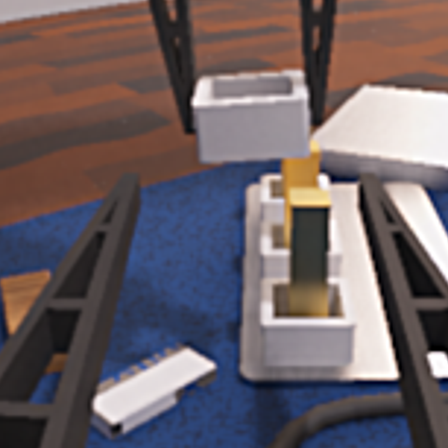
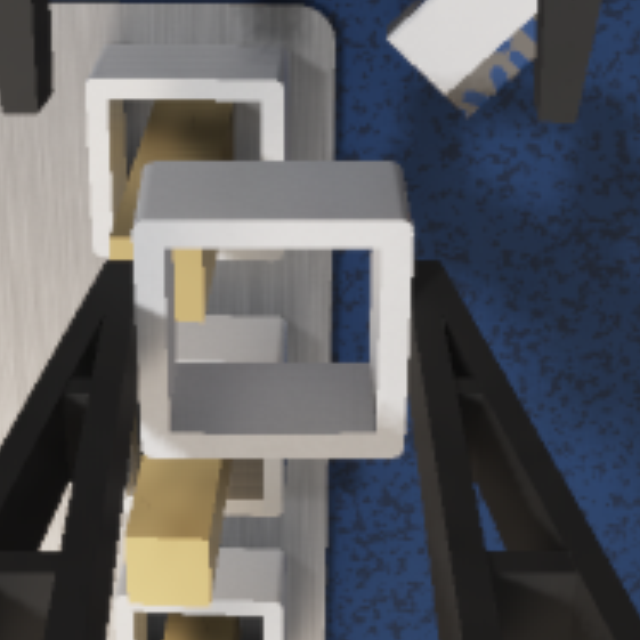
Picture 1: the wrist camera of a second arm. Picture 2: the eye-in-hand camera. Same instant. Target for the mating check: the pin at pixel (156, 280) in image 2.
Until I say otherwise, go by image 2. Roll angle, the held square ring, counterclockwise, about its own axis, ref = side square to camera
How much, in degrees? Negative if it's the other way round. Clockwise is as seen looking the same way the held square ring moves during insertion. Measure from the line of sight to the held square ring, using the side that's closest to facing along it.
0
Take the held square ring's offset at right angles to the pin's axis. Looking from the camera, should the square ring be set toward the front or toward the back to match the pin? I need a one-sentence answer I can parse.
It should be set toward the back.
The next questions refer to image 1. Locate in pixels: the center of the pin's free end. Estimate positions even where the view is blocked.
(310, 196)
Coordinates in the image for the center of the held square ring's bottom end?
(254, 142)
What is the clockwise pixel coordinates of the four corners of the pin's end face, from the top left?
(289, 189), (328, 189), (331, 204), (290, 205)
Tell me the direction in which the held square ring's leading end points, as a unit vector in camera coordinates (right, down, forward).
[0.07, 0.91, 0.40]
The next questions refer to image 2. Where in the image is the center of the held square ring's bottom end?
(272, 276)
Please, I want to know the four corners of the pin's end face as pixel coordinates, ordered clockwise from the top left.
(108, 237), (202, 239), (203, 322), (112, 320)
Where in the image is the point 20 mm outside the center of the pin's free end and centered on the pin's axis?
(135, 359)
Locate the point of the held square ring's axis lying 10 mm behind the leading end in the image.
(272, 320)
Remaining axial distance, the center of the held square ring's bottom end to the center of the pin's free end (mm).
20.4 mm
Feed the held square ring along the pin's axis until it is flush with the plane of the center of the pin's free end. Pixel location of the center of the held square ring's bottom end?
(282, 200)
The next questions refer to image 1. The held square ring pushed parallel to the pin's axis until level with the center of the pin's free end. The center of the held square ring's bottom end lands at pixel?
(255, 213)
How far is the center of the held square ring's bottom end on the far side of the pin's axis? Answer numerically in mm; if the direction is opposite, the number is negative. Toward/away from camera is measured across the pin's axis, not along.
-11.5
